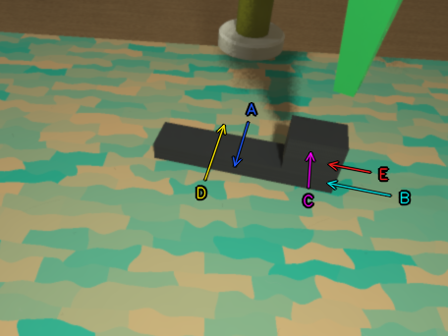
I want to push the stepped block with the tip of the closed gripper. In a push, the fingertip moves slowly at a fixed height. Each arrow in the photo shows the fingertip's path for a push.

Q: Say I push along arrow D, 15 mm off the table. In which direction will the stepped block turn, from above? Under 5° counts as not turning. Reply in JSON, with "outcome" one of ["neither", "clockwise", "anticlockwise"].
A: {"outcome": "clockwise"}
